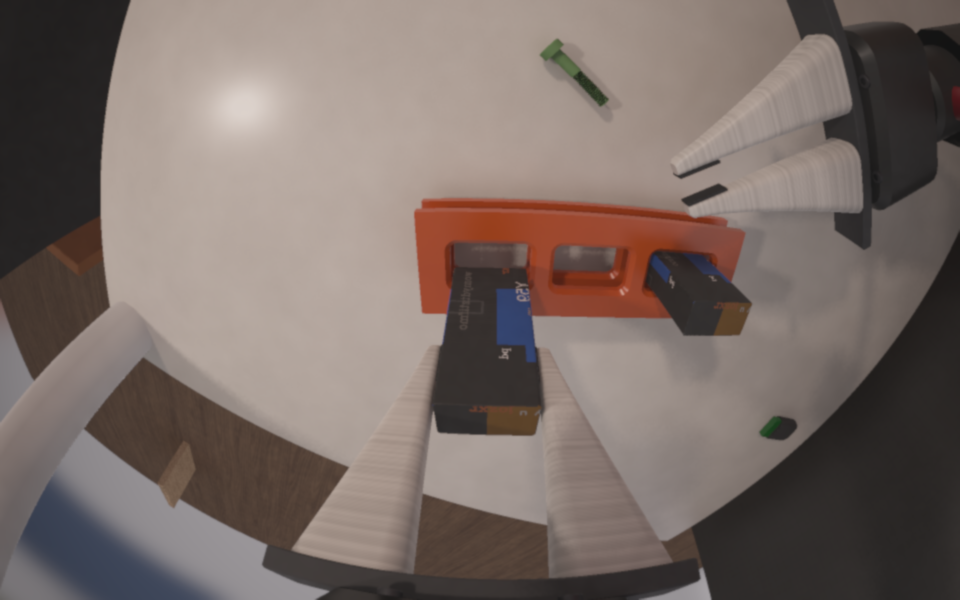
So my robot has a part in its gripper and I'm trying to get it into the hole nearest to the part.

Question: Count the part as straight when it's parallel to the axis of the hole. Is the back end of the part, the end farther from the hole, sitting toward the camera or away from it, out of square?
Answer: Away from it

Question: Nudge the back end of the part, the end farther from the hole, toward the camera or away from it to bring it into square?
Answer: Toward the camera

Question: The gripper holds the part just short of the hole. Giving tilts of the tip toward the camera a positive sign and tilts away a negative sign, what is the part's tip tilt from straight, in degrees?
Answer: +8°

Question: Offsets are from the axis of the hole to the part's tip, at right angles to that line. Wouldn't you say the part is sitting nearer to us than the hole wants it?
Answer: No

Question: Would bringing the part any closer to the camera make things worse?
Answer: No

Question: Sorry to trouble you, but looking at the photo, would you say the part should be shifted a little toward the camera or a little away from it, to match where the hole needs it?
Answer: toward
